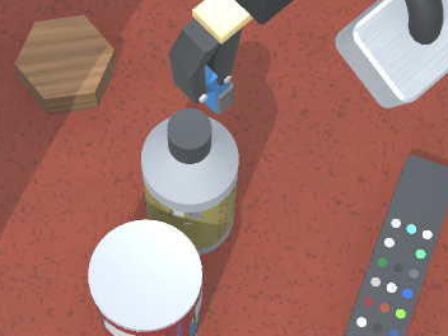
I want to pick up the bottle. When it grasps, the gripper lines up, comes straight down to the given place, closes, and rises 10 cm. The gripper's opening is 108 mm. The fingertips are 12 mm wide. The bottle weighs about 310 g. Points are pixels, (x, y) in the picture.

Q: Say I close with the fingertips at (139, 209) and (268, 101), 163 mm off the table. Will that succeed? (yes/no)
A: no
